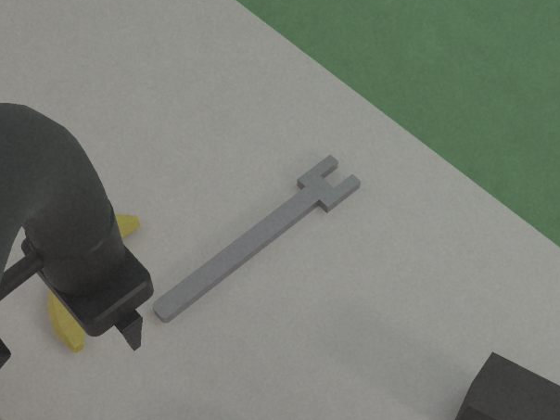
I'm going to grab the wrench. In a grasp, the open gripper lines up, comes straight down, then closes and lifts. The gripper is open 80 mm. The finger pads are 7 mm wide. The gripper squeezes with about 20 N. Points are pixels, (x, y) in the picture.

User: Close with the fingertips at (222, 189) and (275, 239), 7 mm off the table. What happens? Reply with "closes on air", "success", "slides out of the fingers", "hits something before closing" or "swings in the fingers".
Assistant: success
